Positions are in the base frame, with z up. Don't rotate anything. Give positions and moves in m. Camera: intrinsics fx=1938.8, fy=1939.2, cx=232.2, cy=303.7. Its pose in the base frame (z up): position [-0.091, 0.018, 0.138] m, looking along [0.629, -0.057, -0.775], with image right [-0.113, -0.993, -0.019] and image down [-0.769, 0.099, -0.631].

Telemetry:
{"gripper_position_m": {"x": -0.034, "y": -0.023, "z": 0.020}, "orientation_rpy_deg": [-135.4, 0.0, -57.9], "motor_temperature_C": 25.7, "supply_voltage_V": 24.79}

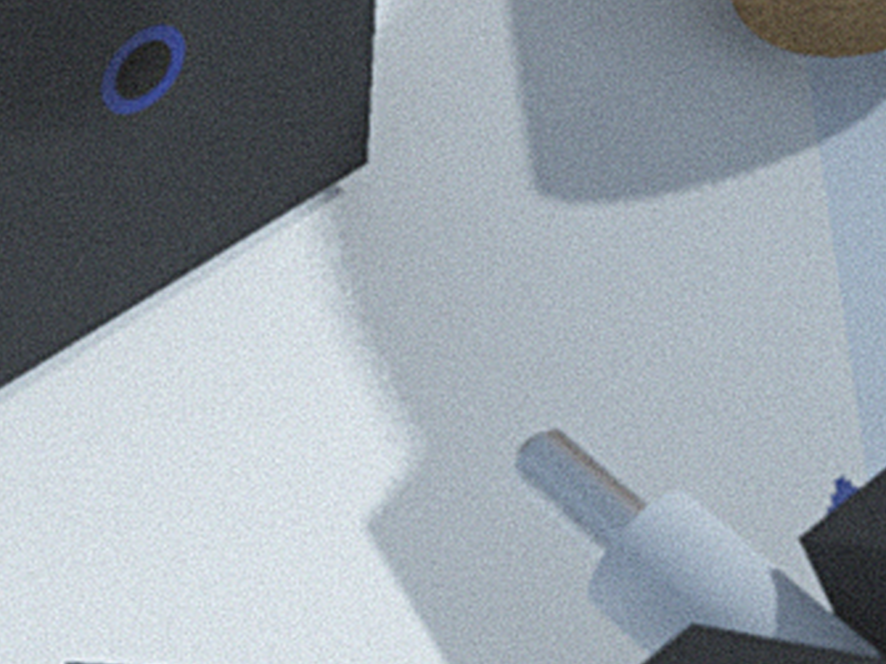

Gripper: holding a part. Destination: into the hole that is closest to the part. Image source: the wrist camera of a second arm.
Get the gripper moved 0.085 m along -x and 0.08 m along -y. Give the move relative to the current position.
{"x": -0.085, "y": -0.080, "z": 0.000}
